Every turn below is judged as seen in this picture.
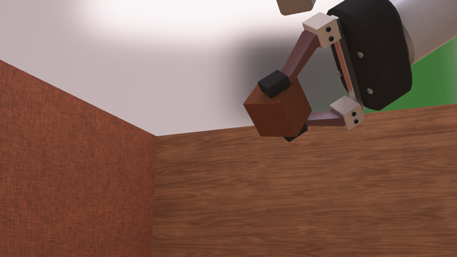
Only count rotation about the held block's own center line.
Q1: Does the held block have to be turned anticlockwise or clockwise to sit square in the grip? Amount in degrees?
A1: Clockwise, 5°

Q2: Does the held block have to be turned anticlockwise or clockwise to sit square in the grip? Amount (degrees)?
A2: Clockwise, 5°
